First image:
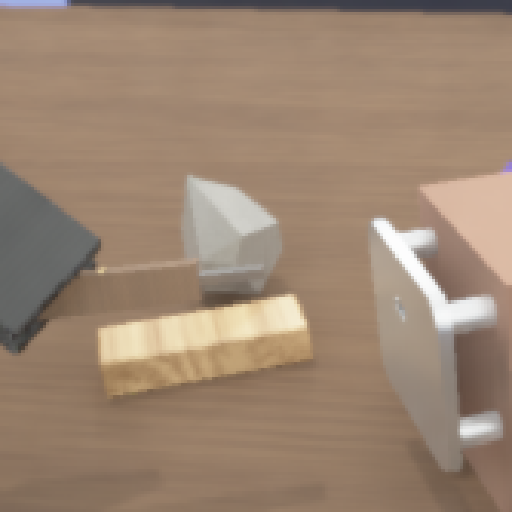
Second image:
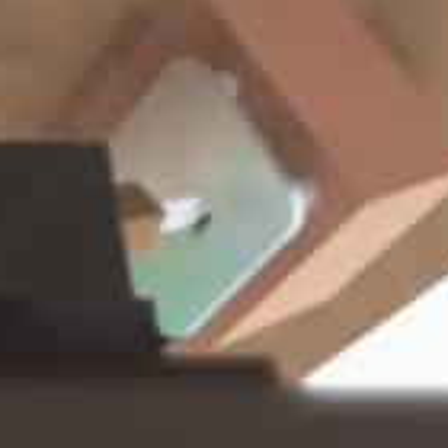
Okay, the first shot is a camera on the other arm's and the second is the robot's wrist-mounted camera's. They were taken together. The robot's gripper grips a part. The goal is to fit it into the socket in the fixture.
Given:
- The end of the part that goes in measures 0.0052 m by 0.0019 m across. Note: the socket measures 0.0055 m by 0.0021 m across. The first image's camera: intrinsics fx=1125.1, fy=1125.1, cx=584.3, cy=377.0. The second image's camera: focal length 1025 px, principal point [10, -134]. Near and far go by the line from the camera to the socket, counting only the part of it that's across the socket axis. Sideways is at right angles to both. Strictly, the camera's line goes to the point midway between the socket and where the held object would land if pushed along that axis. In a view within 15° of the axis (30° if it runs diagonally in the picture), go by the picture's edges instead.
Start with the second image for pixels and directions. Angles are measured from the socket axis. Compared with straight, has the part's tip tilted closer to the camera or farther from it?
Farther from the camera.
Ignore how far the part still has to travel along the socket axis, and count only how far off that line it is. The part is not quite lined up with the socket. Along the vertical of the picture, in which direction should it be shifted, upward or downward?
Downward
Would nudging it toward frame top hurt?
Yes
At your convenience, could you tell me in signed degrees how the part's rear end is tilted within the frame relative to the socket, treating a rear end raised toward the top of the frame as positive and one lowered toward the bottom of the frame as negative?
+3°
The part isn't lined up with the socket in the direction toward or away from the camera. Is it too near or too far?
Too near
